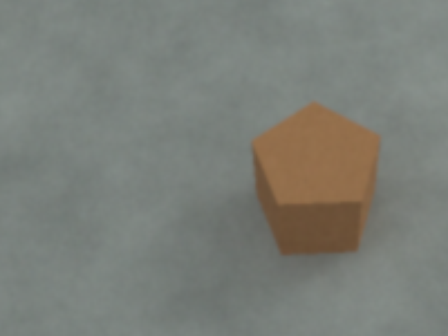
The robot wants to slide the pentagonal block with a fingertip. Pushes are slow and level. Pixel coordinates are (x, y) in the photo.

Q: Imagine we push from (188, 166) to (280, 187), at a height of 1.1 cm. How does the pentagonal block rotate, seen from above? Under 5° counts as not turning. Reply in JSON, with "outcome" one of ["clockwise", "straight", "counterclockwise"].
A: {"outcome": "straight"}
